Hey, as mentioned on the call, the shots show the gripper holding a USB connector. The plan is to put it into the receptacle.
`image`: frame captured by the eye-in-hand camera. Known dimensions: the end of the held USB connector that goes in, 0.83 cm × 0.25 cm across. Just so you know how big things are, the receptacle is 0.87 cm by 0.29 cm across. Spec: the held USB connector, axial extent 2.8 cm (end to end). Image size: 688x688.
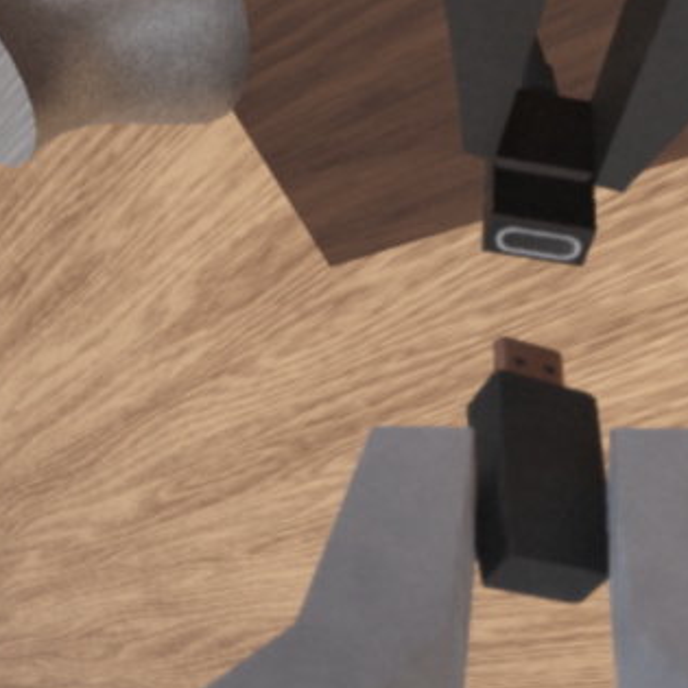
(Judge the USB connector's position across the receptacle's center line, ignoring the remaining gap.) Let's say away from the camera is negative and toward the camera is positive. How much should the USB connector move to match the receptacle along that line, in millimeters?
+5.1 mm
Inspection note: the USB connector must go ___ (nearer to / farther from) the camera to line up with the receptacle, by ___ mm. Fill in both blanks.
Nearer to, 5.1 mm
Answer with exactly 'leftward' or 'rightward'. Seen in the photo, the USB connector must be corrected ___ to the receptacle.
rightward
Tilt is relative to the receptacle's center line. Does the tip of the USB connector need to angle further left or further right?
Further right
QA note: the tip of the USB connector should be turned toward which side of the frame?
Right
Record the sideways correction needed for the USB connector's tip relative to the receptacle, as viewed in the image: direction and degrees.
Right, 4°
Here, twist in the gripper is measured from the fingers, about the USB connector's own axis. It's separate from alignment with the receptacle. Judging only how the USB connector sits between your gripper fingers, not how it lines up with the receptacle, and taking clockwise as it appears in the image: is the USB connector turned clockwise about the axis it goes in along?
Yes
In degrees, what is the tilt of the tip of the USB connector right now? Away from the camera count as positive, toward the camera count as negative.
+2°
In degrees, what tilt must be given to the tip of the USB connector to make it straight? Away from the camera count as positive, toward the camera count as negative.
-2°
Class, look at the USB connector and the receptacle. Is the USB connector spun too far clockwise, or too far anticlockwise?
clockwise
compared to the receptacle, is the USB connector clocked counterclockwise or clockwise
clockwise
